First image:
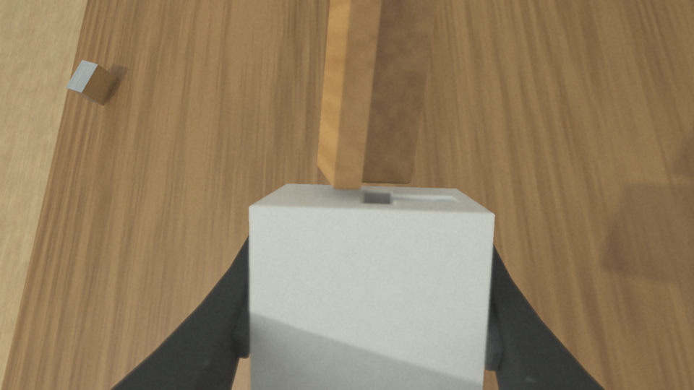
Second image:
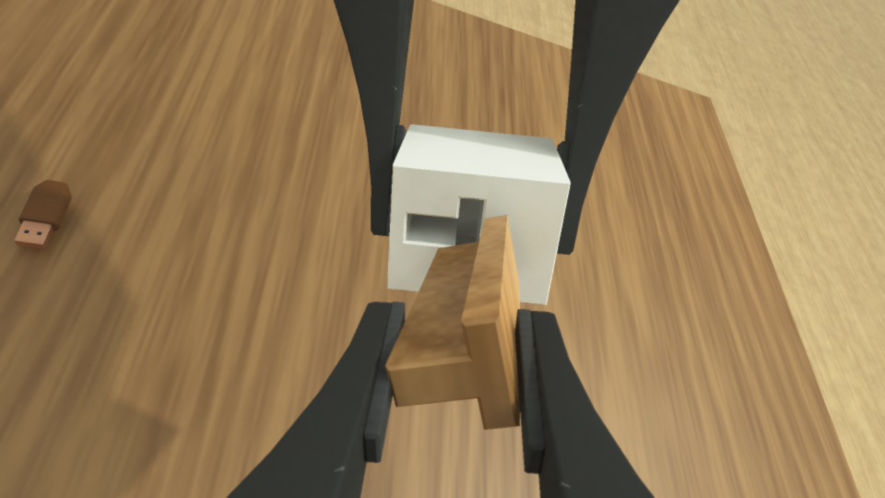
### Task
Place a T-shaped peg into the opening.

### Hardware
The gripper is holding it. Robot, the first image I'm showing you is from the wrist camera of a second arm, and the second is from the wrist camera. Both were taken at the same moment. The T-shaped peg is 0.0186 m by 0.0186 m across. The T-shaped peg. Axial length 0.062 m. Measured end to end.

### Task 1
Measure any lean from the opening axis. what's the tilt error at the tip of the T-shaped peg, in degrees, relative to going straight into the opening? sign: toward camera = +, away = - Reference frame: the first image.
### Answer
-8°
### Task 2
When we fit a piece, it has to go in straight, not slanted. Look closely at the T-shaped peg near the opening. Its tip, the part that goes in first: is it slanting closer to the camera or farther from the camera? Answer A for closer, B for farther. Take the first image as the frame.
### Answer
B
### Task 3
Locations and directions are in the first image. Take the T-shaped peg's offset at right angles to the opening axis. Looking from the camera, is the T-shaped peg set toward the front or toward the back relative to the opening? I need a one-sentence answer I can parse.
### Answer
It is set toward the back.
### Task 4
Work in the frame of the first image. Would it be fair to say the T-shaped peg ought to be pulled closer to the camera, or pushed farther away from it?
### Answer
pulled
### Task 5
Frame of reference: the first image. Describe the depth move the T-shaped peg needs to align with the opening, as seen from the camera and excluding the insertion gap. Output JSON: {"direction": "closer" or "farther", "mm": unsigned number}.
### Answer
{"direction": "closer", "mm": 3.7}
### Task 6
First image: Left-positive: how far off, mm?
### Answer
9.4 mm
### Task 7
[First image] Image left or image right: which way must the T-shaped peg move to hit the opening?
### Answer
Image right
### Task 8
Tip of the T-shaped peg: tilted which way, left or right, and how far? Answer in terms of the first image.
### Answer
5° to the left
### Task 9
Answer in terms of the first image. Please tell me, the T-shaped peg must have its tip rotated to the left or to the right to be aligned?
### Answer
To the right.
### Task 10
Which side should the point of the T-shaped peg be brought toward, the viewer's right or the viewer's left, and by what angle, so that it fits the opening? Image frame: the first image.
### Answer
The viewer's right, 5°
